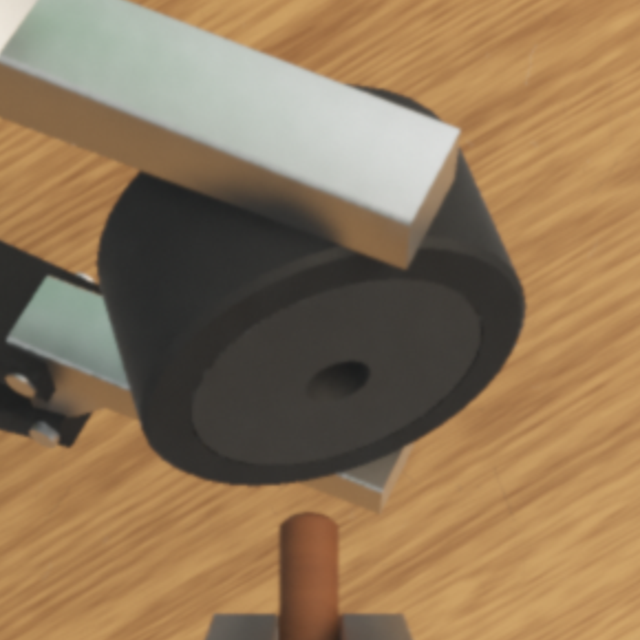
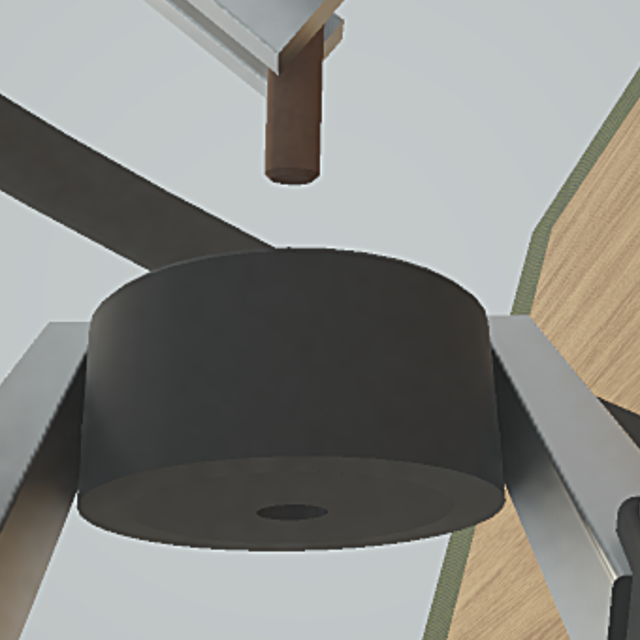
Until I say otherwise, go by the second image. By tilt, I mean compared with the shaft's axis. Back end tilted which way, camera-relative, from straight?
Toward the camera.
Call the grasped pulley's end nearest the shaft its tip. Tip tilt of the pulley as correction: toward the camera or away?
As correction, the tip should be tilted 17° toward the camera.
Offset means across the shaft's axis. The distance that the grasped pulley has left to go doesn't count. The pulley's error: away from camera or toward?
Away from the camera.
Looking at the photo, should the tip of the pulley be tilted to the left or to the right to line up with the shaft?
To the right.
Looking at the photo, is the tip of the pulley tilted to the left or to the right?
To the left.
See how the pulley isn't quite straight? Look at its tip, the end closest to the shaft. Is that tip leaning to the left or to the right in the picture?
Left
